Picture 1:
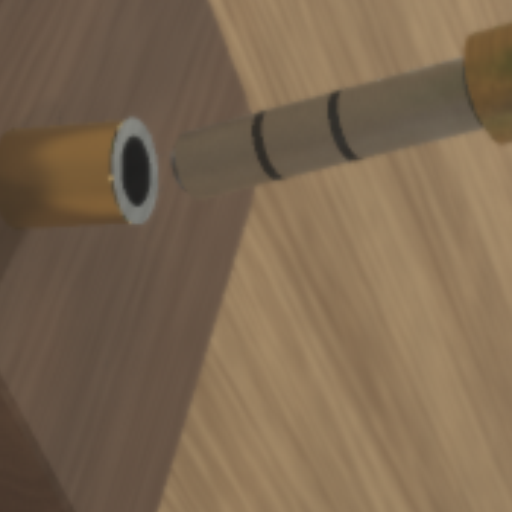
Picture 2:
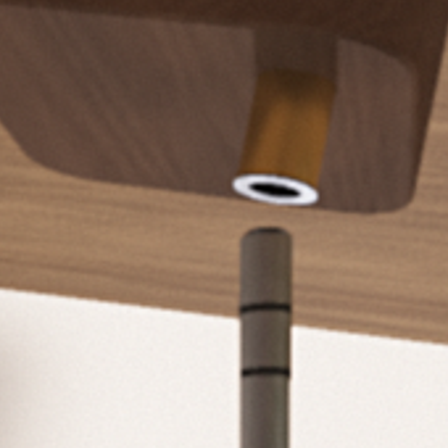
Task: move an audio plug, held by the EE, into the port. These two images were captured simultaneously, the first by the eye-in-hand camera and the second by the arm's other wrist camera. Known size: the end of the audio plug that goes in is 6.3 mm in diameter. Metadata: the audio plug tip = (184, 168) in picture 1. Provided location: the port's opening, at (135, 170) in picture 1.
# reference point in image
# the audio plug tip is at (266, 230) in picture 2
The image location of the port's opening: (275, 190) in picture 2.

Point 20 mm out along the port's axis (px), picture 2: (241, 356)
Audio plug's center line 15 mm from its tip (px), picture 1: (329, 130)
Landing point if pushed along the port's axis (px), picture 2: (274, 189)
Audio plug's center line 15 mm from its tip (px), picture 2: (265, 357)

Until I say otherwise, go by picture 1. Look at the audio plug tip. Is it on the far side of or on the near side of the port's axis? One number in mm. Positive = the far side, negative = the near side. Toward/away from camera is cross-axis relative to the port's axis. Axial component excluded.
0.0

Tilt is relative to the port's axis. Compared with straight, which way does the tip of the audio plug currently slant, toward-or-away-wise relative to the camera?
Away from the camera

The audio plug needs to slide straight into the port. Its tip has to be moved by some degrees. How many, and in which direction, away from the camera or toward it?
6 degrees, toward the camera.

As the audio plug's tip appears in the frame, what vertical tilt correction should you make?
Tip tilted up
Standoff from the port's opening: 4.9 mm
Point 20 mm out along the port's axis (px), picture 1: (340, 157)
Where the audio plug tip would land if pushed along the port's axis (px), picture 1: (135, 171)

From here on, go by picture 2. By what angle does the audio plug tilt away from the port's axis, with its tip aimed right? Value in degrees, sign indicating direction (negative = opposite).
-11

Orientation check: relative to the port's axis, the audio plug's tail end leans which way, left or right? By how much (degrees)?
11° right
